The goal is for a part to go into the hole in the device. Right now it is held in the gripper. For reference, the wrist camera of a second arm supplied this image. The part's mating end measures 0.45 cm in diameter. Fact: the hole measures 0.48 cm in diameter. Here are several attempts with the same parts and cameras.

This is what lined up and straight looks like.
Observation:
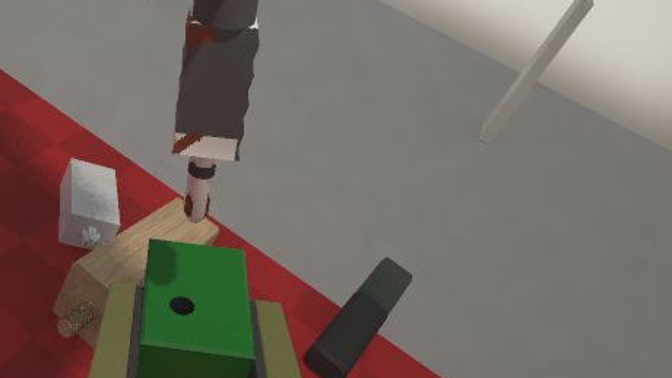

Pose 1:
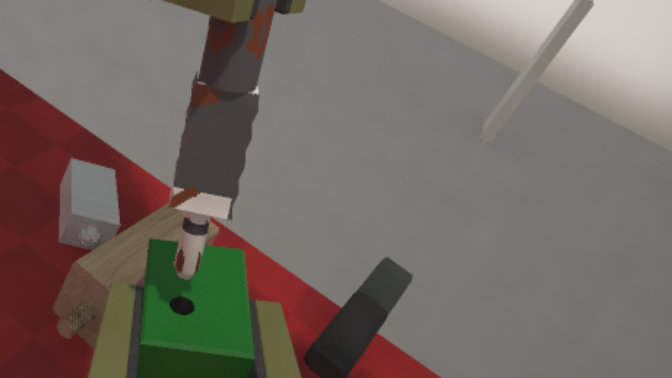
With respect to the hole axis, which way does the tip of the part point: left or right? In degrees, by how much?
left, 4°
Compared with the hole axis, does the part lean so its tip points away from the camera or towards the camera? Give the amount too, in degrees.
towards, 8°
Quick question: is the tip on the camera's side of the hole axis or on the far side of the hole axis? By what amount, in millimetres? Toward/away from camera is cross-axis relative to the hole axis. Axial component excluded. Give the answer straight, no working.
camera's side, 1.1 mm
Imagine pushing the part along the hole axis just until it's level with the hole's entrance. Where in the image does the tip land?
[179, 309]

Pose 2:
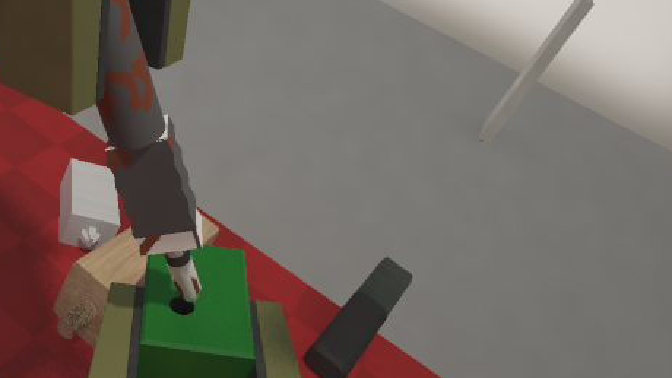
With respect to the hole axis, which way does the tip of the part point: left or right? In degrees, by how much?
right, 19°
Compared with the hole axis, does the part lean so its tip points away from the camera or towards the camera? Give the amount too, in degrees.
away, 7°
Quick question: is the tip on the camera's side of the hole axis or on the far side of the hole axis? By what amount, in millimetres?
camera's side, 0.4 mm
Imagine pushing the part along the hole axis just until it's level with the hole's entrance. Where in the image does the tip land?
[189, 308]
